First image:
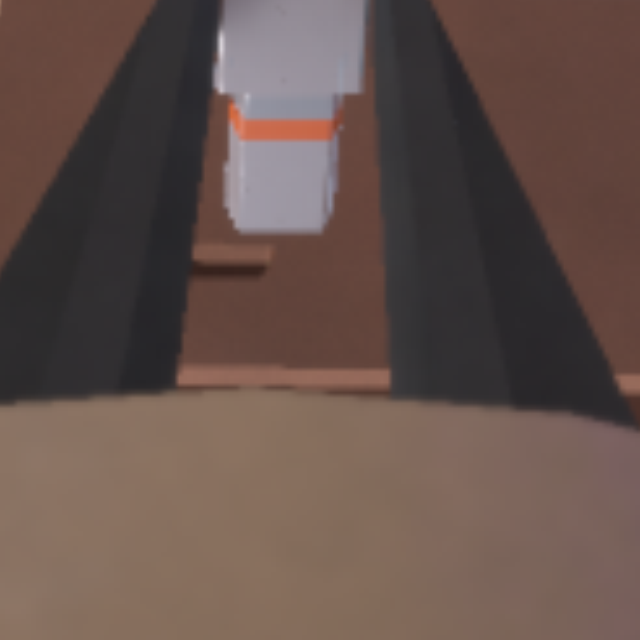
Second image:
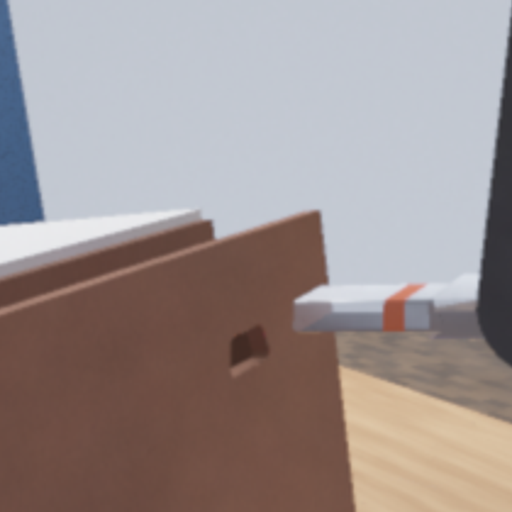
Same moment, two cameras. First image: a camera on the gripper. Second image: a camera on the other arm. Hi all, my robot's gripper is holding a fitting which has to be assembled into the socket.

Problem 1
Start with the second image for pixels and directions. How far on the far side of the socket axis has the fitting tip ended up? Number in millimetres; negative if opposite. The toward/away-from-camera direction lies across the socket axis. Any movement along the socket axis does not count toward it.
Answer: -7

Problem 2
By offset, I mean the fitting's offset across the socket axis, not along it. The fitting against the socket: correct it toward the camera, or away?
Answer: away

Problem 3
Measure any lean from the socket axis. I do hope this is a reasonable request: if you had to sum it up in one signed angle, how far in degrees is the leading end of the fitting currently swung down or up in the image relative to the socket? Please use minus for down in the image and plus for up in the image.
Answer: +2°

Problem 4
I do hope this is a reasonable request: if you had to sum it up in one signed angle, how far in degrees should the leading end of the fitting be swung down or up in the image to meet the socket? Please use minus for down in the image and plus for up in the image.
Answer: -2°
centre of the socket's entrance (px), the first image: (216, 260)
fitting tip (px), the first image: (279, 219)
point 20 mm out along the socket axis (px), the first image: (218, 116)
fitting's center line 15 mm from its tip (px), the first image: (287, 101)
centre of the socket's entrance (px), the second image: (249, 348)
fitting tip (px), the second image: (309, 307)
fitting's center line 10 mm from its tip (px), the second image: (385, 306)
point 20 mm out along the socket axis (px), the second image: (393, 342)
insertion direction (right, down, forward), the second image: [-0.92, 0.01, 0.40]
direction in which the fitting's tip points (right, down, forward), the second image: [-0.91, -0.03, 0.41]
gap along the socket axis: 12 mm
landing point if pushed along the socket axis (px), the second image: (221, 312)
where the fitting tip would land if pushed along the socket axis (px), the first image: (276, 304)
